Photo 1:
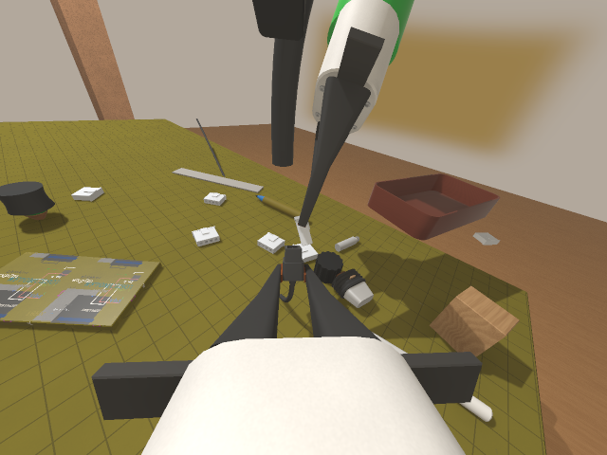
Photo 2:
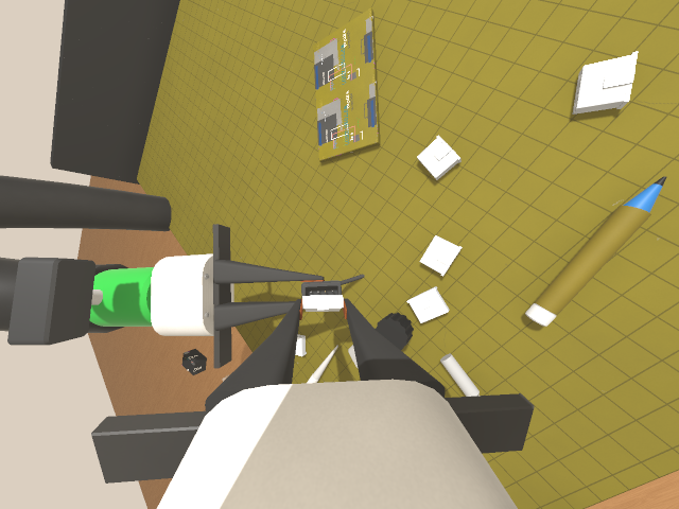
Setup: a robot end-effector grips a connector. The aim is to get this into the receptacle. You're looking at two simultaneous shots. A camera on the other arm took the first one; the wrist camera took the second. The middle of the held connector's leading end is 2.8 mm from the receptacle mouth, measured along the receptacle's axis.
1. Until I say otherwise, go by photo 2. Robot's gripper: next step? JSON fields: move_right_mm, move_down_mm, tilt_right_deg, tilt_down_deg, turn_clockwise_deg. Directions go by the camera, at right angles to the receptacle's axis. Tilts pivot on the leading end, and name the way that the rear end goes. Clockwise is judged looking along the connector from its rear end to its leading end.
{"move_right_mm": -0.7, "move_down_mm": -11.3, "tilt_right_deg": 1, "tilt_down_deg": 15, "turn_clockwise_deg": -2}
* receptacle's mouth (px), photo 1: (292, 246)
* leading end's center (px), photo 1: (306, 243)
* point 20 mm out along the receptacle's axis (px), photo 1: (293, 222)
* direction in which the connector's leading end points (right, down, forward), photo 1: [0.26, 0.97, 0.02]
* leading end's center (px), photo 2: (322, 306)
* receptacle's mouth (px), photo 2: (321, 291)
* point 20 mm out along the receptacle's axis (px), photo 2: (322, 293)
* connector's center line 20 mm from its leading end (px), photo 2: (323, 302)
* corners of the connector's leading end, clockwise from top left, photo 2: (305, 301), (339, 300), (339, 311), (305, 311)
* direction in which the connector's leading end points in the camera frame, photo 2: [-0.07, 0.34, 0.94]
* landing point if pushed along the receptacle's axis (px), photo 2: (322, 305)
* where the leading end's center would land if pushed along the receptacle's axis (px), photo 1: (306, 247)
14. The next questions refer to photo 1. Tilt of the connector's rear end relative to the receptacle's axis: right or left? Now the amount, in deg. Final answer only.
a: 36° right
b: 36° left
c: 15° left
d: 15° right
c
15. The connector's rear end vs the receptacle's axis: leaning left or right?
left
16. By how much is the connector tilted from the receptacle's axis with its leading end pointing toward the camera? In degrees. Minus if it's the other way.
-1
